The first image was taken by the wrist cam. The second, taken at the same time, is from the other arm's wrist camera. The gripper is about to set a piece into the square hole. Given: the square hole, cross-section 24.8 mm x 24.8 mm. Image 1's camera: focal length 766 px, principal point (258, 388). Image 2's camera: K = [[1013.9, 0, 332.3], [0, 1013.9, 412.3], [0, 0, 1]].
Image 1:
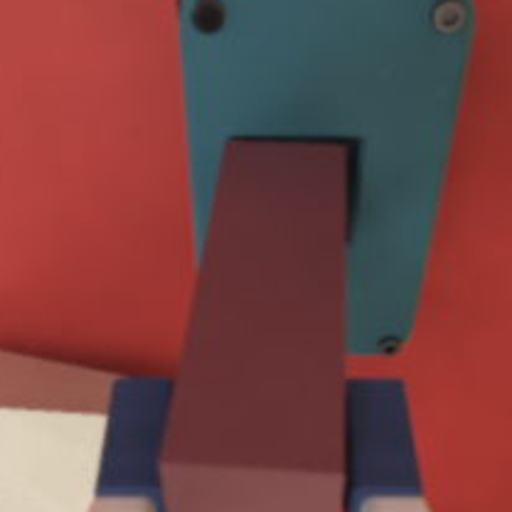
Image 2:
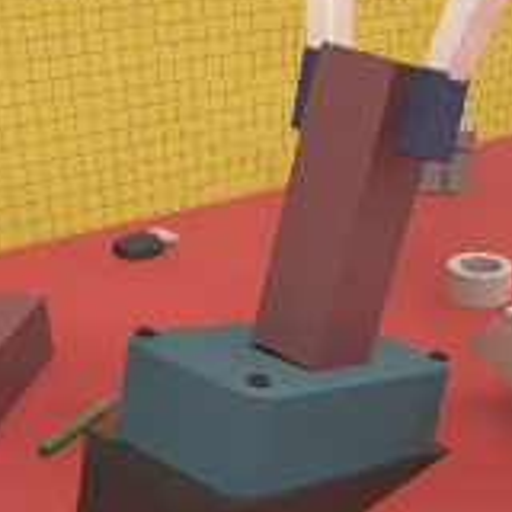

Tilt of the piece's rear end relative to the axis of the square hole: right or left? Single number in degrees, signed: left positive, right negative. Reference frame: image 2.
-3
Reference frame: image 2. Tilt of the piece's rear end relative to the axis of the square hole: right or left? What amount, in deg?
3° right
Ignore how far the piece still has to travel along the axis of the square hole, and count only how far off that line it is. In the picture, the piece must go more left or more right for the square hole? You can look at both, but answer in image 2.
More left
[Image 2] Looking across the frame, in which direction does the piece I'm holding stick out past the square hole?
To the right.
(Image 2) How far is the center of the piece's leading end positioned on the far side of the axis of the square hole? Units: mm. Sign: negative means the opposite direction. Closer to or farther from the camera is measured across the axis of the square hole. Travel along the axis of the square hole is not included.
-2.3
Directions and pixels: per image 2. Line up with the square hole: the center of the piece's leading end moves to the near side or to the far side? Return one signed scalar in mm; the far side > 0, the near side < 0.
2.3
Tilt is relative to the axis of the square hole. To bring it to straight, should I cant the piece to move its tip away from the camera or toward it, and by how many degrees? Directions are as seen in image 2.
Tip toward the camera, 3°
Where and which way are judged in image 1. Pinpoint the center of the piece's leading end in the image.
(283, 194)
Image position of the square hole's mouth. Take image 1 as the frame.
(295, 195)
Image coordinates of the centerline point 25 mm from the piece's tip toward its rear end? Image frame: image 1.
(275, 273)
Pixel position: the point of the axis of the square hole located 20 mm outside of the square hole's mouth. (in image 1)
(298, 256)
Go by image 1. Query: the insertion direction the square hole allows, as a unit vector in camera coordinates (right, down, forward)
[0.00, -0.74, 0.67]
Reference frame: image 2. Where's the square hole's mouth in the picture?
(305, 352)
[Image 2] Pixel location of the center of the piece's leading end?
(310, 351)
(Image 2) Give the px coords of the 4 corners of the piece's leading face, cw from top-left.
(250, 338), (306, 333), (368, 364), (314, 372)
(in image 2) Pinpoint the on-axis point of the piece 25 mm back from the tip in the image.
(333, 263)
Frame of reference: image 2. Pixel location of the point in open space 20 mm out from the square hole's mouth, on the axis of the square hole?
(318, 281)
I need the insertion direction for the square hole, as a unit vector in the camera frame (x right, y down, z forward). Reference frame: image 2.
[-0.19, 0.93, 0.30]
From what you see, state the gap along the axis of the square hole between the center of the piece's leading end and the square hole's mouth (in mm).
1.1
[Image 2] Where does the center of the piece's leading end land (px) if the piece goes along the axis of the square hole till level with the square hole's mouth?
(309, 355)
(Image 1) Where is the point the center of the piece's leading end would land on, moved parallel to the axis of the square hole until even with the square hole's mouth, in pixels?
(283, 191)
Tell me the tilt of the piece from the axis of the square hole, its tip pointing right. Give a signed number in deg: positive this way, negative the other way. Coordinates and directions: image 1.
4
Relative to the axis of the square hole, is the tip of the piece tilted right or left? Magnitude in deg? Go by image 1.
4° right
